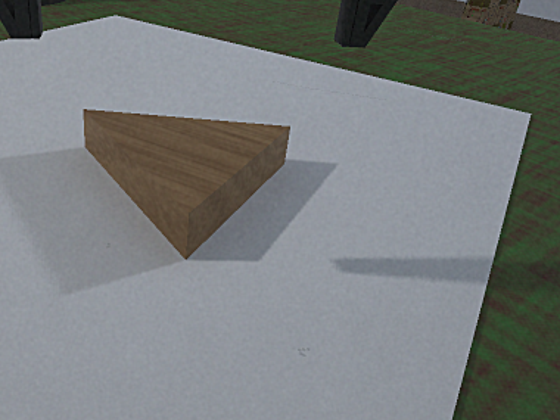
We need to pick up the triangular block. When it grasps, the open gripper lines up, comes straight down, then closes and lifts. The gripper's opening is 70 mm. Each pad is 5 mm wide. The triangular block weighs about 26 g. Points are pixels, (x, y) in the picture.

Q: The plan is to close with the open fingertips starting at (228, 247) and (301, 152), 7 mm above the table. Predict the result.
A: The fingers miss it, and close on air.
